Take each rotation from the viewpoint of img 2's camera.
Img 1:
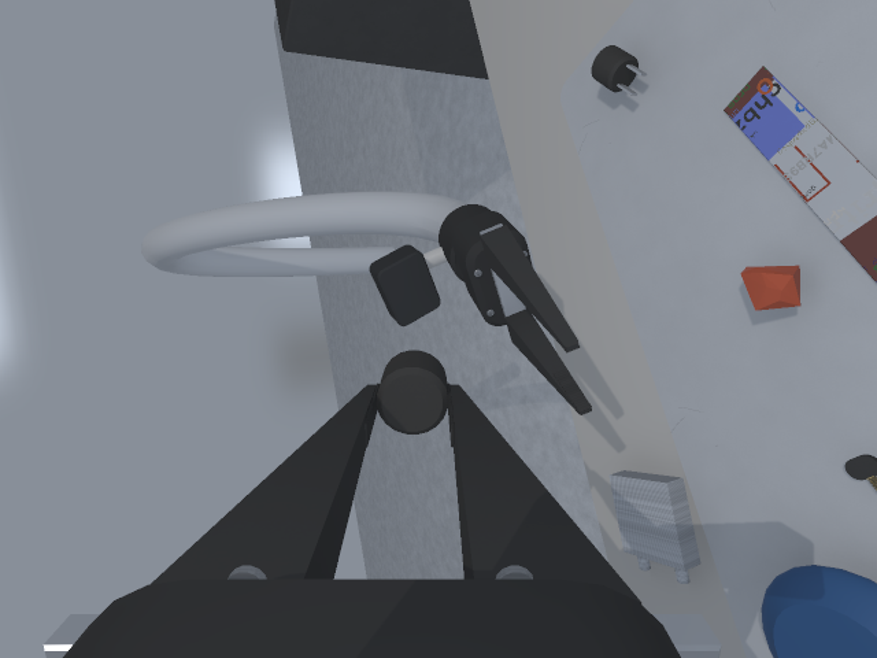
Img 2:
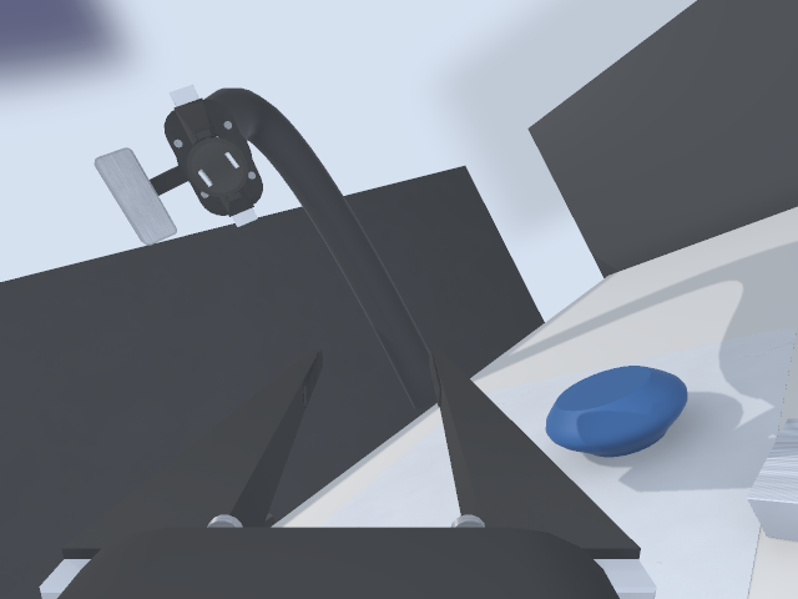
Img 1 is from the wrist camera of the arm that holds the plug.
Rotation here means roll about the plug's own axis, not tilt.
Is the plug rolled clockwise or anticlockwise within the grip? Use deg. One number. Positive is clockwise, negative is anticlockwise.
-12
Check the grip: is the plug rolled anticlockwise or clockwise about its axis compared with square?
anticlockwise
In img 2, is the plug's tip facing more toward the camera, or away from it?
toward
